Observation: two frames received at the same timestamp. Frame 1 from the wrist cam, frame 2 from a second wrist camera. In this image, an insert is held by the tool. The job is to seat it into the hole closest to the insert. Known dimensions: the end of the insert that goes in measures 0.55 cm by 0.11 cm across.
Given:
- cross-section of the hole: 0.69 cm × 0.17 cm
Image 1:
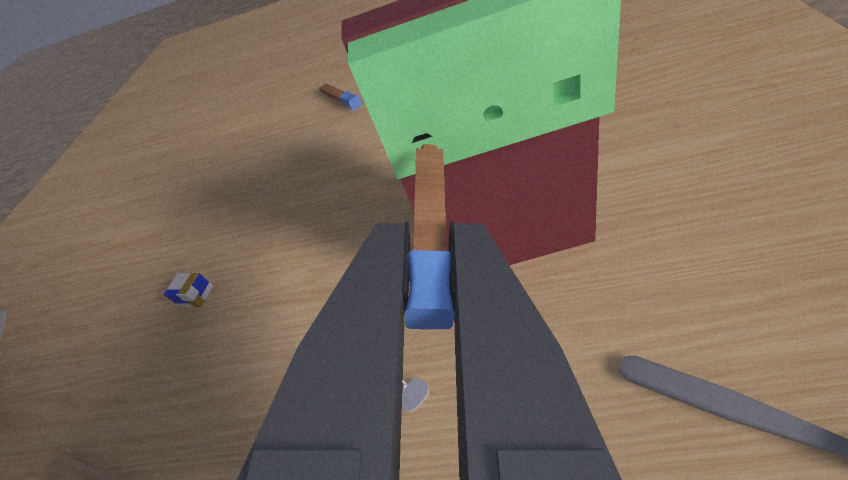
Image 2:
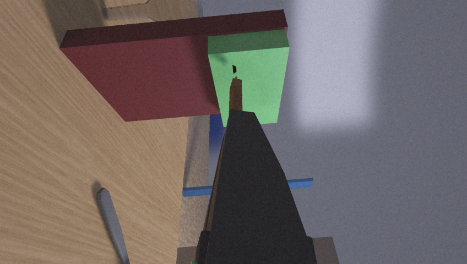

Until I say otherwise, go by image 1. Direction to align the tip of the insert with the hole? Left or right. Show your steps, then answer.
Tip at (429, 145), hole at (421, 137)
Gap along the axis ≈ 5.8 mm
Pushed straight in, it lands at (426, 135)
Its miss has a component of 5.8 px right
Scale that way ≈ 3.05 px/mm
Offset = 5.8 / 3.05 = 1.9 mm
Final answer: Left
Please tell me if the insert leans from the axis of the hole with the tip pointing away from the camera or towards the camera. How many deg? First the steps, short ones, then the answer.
If it were straight, the insert would be seen about 35° from end-on
It's seen about 39° from end-on
Its tail end leans 39 - 35 = 4° away from the camera, so its tip points towards the camera
Final answer: Towards, 4 degrees
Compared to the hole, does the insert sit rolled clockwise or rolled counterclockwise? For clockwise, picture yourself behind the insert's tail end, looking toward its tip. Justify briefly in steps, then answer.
Across its tip, its midline runs from (421, 145) to (437, 145)
Matched to the hole, that would run from (421, 147) to (437, 143)
So it's rolled about 17° clockwise
Final answer: Clockwise
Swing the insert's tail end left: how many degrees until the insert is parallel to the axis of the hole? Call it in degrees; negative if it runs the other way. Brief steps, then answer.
Tip at (429, 145)
50 mm back along its center line: (429, 276)
If it were straight, that would be at (458, 263)
The difference has a component of 31.7 px left
At about 4.12 px/mm, that's 31.7 / 4.12 = 7.7 mm
Its tail end leans asin(7.7 / 50) = 9° that way, so its tip points right
Final answer: -9
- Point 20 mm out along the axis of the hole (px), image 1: (429, 174)
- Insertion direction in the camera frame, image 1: [-0.14, -0.72, 0.68]
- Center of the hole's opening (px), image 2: (234, 69)
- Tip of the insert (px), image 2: (235, 79)
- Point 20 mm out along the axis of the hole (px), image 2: (236, 96)
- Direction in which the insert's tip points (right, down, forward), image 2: [0.00, -0.79, 0.62]
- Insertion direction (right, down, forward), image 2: [-0.06, -0.87, 0.49]
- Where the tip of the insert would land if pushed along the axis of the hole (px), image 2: (235, 71)
